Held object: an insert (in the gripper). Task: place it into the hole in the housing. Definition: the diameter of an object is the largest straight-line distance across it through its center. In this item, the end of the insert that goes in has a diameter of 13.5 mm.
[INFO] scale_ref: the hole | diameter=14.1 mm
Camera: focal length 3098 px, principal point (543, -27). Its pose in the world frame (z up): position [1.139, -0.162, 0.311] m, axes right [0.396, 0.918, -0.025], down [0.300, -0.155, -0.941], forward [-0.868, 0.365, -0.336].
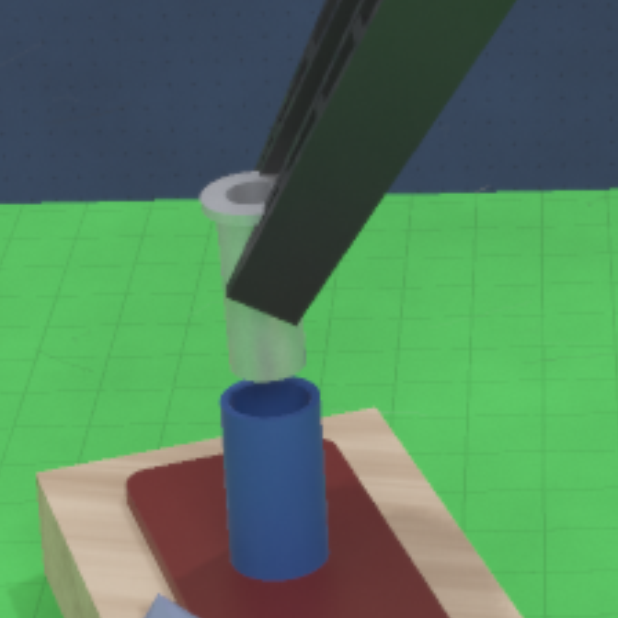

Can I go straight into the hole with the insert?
Yes. It's lined up and straight, so guide it straight in.
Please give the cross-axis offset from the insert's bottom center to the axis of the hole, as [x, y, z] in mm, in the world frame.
[0.0, 0.0, 0.0]
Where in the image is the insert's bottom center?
(268, 363)
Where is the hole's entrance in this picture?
(270, 397)
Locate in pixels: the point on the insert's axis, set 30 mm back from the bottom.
(254, 208)
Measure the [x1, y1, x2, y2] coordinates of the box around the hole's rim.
[230, 379, 309, 416]
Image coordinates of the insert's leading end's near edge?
(269, 381)
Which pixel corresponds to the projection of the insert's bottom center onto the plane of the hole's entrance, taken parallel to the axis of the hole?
(270, 397)
